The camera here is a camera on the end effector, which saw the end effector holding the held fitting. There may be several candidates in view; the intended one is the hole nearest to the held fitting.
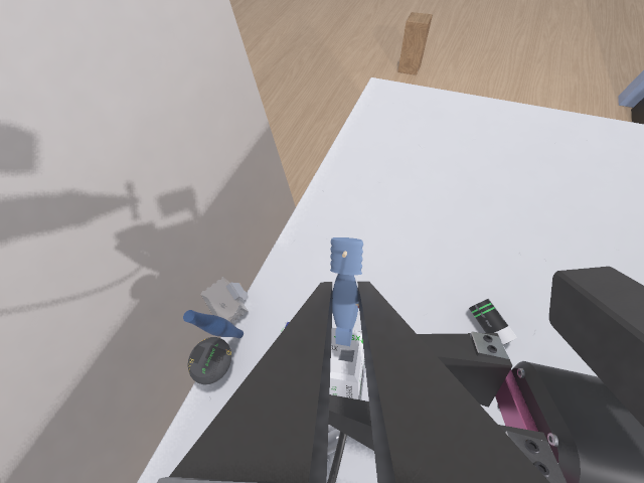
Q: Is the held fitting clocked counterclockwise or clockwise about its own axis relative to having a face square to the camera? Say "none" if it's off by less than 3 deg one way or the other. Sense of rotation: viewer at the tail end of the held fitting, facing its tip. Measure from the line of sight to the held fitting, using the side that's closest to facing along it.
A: clockwise
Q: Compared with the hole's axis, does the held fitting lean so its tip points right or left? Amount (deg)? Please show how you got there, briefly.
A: Tip at [344, 340]
50 mm back along its center line: [346, 253]
If it were straight, that would be at [340, 259]
The difference has a component of 6.0 px right
At about 2.18 px/mm, that's 6.0 / 2.18 = 2.8 mm
Its tail end leans asin(2.8 / 50) = 3° that way, so its tip points left
Answer: left, 3 deg
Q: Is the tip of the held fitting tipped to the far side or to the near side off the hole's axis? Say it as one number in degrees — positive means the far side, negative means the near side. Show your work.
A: Tip at [344, 340]
50 mm back along its center line: [346, 253]
If it were straight, that would be at [340, 259]
The difference has a component of 7.0 px to the far side
At about 1.08 px/mm, that's 7.0 / 1.08 = 6.5 mm
Its tail end leans asin(6.5 / 50) = 7° that way, so its tip points to the near side
Answer: -7
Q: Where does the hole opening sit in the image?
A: [346, 355]
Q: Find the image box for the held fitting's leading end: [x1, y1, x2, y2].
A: [335, 334, 352, 346]
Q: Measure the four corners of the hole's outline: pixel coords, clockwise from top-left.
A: [340, 348], [354, 350], [352, 362], [338, 359]
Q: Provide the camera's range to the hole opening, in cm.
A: 15.8 cm
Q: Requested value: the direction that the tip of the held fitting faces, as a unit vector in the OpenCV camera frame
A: [0.01, 0.95, 0.32]
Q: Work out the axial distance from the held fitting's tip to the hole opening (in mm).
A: 11.9 mm
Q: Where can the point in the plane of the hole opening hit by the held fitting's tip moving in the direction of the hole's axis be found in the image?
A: [344, 356]
